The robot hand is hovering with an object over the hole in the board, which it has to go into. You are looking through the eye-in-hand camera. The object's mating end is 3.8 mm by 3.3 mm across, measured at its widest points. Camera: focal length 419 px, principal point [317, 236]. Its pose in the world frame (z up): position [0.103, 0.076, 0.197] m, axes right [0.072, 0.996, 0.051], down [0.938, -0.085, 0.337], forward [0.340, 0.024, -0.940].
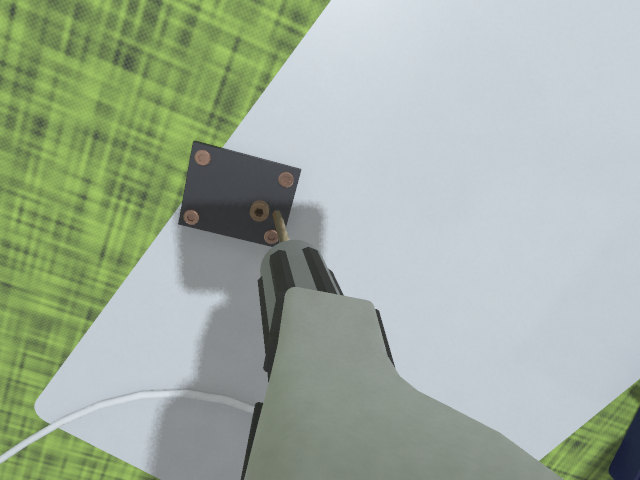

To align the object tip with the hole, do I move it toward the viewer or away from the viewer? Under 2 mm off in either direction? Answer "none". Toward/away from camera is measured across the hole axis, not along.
away
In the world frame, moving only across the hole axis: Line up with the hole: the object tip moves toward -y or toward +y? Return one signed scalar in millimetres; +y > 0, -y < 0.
-8.0
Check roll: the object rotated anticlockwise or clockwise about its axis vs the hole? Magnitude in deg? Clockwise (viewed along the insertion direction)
Can't tell exactly from this view: somewhere between 5° anticlockwise and 33° anticlockwise. I'd look again from closer, or from another side.
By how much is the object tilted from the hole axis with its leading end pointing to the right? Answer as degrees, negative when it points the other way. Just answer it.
-8
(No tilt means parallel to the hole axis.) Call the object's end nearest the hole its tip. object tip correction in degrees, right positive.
8
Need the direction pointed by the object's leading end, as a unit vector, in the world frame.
[-0.05, -0.13, -0.99]
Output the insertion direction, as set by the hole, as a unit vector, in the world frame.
[0.00, 0.00, -1.00]
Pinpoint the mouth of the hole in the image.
[259, 212]
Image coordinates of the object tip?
[276, 213]
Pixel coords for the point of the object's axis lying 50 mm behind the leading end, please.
[290, 263]
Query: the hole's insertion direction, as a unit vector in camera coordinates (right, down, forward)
[-0.05, -0.34, 0.94]
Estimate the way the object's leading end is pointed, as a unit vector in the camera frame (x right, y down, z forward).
[-0.18, -0.37, 0.91]
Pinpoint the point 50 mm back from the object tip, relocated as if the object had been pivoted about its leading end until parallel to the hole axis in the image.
[270, 258]
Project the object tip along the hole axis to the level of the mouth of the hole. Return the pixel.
[277, 211]
